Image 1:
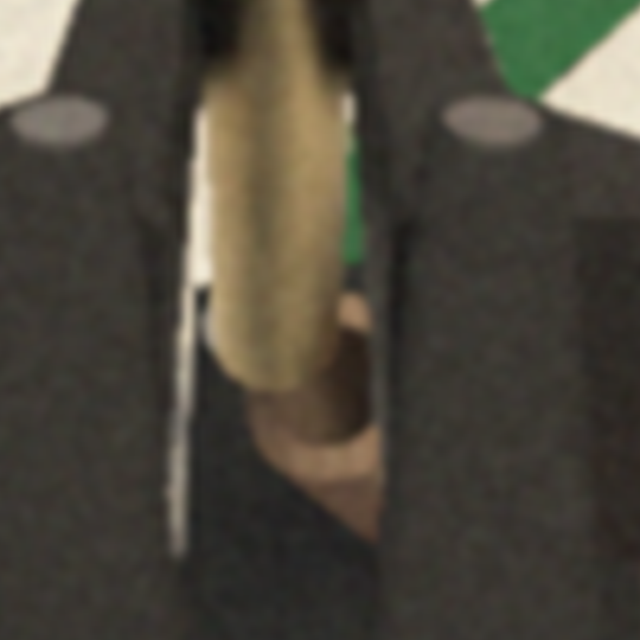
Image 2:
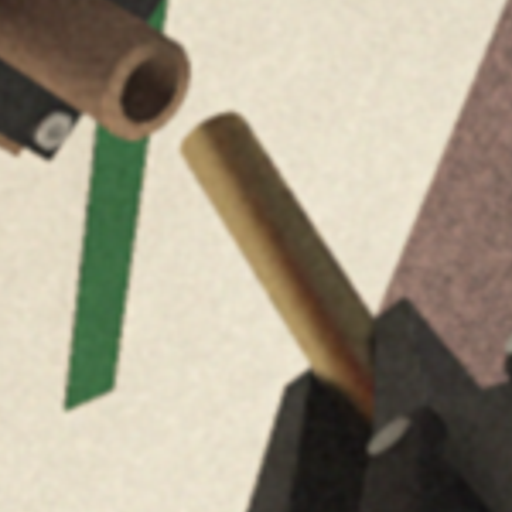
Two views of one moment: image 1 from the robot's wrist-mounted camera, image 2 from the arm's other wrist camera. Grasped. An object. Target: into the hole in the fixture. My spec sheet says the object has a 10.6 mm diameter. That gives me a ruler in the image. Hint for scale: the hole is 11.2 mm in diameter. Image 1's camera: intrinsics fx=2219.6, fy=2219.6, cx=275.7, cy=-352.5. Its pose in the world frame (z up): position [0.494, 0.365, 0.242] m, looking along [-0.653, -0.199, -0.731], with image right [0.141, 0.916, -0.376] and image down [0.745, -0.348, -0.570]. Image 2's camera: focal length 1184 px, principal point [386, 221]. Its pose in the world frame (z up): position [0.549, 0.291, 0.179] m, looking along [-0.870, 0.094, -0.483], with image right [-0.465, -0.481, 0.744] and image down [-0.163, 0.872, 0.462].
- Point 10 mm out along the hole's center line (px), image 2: [194, 118]
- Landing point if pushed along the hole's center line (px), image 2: [145, 93]
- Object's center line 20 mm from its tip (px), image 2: [281, 245]
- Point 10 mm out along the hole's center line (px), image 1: [288, 347]
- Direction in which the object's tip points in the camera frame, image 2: [-0.52, -0.77, 0.36]
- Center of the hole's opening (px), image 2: [150, 90]
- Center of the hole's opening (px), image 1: [330, 385]
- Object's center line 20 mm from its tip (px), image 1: [276, 206]
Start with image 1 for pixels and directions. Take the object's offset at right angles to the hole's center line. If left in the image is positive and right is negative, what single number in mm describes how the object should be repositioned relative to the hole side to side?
+0.8 mm
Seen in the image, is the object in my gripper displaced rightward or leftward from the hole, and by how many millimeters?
Rightward, 0.8 mm
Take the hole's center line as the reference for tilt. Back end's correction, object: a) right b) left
b
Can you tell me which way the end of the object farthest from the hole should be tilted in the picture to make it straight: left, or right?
Left
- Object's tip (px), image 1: [276, 330]
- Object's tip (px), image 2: [213, 136]
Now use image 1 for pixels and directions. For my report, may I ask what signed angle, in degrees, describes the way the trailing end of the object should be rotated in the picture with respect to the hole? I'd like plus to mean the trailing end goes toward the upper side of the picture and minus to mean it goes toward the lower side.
-6.3°
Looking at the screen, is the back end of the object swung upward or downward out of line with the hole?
upward
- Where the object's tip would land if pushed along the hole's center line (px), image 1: [339, 388]
